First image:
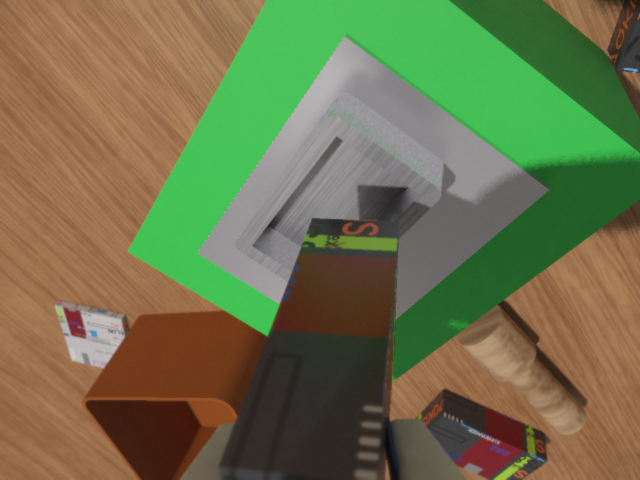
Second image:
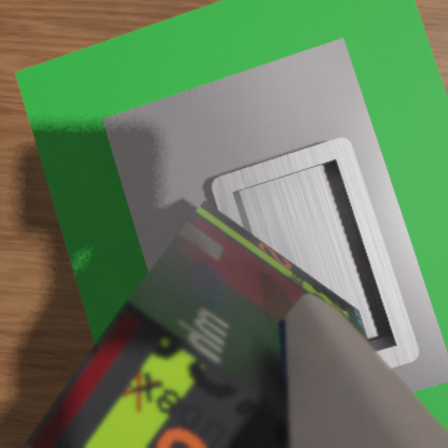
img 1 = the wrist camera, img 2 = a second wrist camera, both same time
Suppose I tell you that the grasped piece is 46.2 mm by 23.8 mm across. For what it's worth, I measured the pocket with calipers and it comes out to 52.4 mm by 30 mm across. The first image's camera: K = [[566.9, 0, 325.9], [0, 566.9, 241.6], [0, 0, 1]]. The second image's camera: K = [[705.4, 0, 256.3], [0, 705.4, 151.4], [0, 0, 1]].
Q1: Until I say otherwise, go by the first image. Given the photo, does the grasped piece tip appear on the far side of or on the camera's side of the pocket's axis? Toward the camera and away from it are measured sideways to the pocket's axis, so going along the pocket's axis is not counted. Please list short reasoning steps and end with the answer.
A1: Tip at (356, 288), pocket at (329, 222)
Gap along the axis ≈ 19.6 mm
Pushed straight in, it lands at (366, 247)
Its miss has a component of 14.0 px away from the camera
Scale that way ≈ 2.49 px/mm
Offset = 14.0 / 2.49 = 5.6 mm
=> Far side

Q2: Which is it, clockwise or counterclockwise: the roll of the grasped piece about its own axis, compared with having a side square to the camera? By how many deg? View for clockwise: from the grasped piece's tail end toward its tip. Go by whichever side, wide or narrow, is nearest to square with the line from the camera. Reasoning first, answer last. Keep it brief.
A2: Across its tip, its midline runs from (319, 286) to (393, 290)
Square to the camera, that would run from (319, 281) to (393, 295)
So it's rolled about 9° counterclockwise
=> Counterclockwise, 9 degrees

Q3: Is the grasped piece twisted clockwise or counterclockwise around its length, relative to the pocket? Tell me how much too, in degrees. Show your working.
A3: Across its tip, its midline runs from (319, 286) to (393, 290)
Matched to the pocket, that would run from (325, 267) to (385, 308)
So it's rolled about 36° counterclockwise
=> Counterclockwise, 36 degrees

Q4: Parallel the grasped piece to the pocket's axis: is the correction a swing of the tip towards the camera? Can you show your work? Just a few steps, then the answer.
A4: If it were straight, the grasped piece would be seen about 43° from end-on
It's seen about 35° from end-on
Its tail end leans 43 - 35 = 8° towards the camera, so its tip points away from the camera
=> Yes

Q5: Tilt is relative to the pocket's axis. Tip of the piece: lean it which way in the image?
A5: Right

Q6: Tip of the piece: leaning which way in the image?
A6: Left

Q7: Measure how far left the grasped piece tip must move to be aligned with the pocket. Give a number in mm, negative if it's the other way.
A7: 13.4

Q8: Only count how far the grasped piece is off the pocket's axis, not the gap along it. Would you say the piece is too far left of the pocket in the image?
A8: No
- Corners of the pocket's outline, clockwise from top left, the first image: (336, 136), (420, 195), (324, 292), (251, 245)
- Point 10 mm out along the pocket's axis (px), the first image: (323, 241)
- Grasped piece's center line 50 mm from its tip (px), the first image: (331, 417)
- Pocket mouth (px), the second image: (313, 267)
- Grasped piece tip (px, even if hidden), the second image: (253, 292)
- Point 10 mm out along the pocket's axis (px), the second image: (312, 272)
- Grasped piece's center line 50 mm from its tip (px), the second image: (239, 374)
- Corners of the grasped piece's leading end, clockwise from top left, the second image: (205, 204), (353, 309), (301, 379), (154, 276)
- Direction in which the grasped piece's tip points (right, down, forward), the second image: [0.05, -0.09, 1.00]
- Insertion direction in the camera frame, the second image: [0.11, 0.04, 0.99]
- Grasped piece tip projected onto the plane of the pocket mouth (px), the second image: (262, 281)
